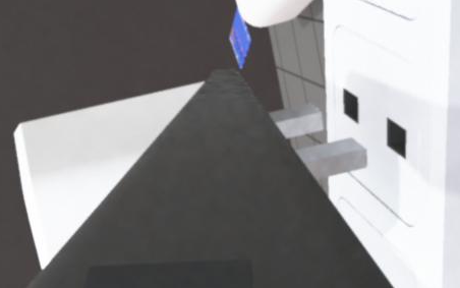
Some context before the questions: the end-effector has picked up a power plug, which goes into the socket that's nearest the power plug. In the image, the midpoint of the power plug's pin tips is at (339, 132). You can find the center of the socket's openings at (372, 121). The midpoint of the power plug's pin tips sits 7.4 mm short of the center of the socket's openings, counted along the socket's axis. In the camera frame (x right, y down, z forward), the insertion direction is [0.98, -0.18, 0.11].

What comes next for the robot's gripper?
Swing the power plug's tail end 3° up in the image, pivoting on its tip. Shift the power plug 1.2 mm up in the image. Then guide it straight in.
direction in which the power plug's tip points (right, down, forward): [0.97, -0.23, 0.08]
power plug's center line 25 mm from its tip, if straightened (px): (218, 153)
